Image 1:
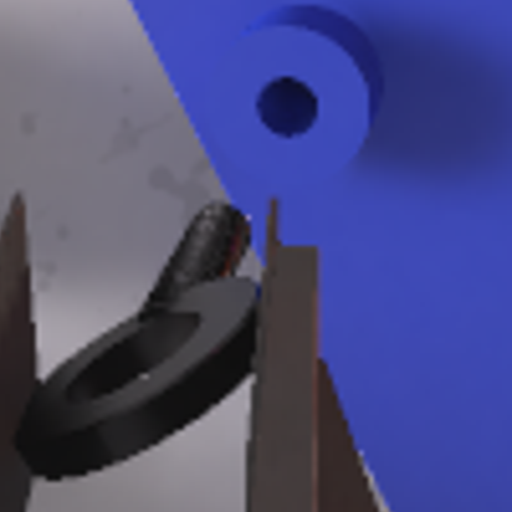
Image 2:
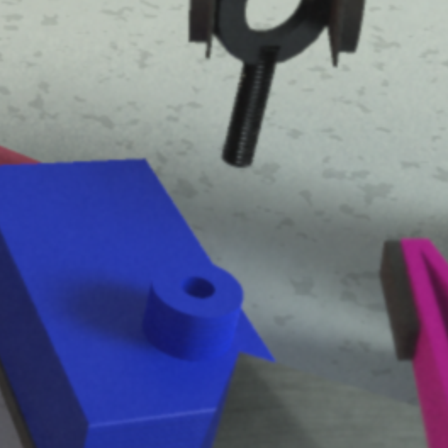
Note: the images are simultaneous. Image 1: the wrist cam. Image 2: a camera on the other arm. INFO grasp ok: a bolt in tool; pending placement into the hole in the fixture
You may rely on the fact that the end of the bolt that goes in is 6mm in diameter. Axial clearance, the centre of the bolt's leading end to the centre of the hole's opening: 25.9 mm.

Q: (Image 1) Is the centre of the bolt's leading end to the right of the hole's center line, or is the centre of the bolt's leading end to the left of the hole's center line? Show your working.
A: Tip at (222, 230), hole at (287, 107)
Gap along the axis ≈ 25.9 mm
Pushed straight in, it lands at (272, 151)
Its miss has a component of 15.5 px to the left
Scale that way ≈ 9.16 px/mm
Offset = 15.5 / 9.16 = 1.7 mm
So: left
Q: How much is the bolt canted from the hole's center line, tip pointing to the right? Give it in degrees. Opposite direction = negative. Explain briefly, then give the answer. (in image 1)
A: Tip at (222, 230)
30 mm back along its center line: (147, 368)
If it were straight, that would be at (143, 351)
The difference has a component of 2.8 px to the right
At about 12.12 px/mm, that's 2.8 / 12.12 = 0.2 mm
Its tail end leans asin(0.2 / 30) = 0° that way
So: 0
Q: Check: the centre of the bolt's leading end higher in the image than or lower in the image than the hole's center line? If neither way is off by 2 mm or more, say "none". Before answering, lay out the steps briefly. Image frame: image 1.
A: Tip at (222, 230), hole at (287, 107)
Gap along the axis ≈ 25.9 mm
Pushed straight in, it lands at (272, 151)
Its miss has a component of 44.7 px toward the bottom of the picture
Scale that way ≈ 8.91 px/mm
Offset = 44.7 / 8.91 = 5.0 mm
So: lower
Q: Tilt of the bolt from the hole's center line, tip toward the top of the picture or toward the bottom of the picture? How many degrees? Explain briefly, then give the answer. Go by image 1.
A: Tip at (222, 230)
30 mm back along its center line: (147, 368)
If it were straight, that would be at (143, 351)
The difference has a component of 16.2 px toward the bottom of the picture
At about 11.37 px/mm, that's 16.2 / 11.37 = 1.4 mm
Its tail end leans asin(1.4 / 30) = 3° that way, so its tip points toward the top of the picture
So: 3° up
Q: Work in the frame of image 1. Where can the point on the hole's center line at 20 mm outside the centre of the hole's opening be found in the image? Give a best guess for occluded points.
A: (251, 162)
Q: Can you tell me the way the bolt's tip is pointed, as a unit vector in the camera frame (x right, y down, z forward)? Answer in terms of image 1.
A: [0.13, -0.21, 0.97]
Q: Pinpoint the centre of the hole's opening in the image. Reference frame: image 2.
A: (198, 287)
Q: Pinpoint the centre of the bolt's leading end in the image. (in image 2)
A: (236, 160)
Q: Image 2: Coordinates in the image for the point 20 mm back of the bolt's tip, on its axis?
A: (260, 60)
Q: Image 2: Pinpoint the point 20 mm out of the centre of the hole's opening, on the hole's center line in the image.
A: (219, 200)
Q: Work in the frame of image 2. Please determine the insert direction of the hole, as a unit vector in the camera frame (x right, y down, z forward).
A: [-0.17, 0.80, 0.58]
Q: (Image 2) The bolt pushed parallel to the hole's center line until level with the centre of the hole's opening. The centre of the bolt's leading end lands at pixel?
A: (208, 273)
